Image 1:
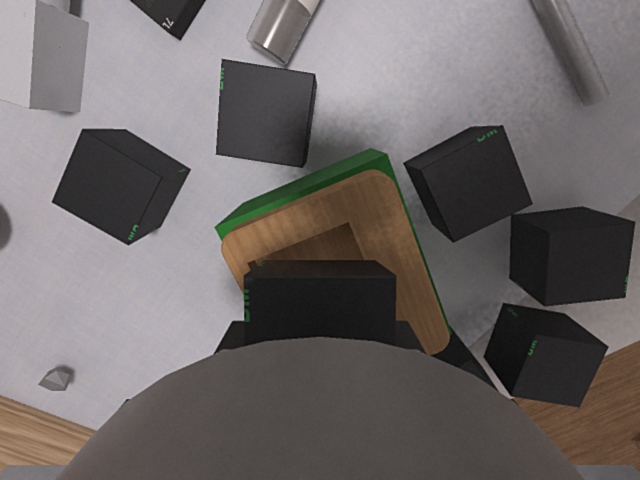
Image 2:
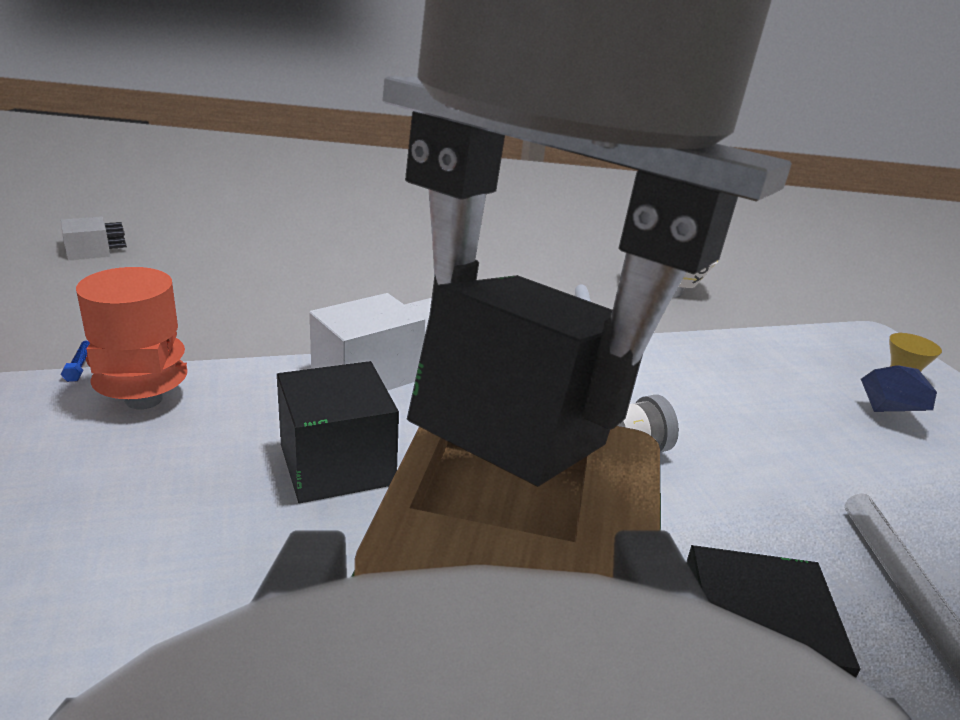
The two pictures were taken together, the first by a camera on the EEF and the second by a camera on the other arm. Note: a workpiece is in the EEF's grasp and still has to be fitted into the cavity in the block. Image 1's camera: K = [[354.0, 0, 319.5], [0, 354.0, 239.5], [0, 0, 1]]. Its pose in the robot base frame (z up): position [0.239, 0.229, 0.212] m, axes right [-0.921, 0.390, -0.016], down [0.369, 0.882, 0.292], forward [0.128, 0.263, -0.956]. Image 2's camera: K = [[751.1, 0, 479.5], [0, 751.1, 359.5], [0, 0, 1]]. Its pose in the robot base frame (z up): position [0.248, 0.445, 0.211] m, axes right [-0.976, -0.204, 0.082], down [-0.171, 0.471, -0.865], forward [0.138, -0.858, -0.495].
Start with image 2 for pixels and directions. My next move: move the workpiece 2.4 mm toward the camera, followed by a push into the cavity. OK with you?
Not yet. That move goes the wrong way. Tilt the workpiece's rear end 7.4° left and 11.7° toward the camera, pivoting on its leading end. Turn it 22.9° counterclockwise, as seen from its rear end. Shift the workpiece 2.4 mm away from the camera. Then slide it straight in.
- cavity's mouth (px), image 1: (318, 289)
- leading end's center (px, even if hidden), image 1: (320, 313)
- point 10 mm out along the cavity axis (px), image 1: (318, 301)
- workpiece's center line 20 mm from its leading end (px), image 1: (320, 331)
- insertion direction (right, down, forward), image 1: [0.02, -0.29, 0.96]
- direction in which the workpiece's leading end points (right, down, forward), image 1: [0.00, -0.06, 1.00]
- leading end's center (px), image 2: (509, 434)
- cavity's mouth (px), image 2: (506, 473)
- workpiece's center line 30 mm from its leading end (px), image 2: (538, 326)
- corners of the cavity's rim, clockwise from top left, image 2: (449, 417), (589, 444), (575, 542), (409, 508)
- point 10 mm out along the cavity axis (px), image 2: (509, 444)
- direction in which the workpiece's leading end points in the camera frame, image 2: [-0.23, 0.92, 0.31]
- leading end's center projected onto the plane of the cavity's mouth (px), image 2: (503, 479)
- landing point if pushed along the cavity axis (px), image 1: (320, 295)
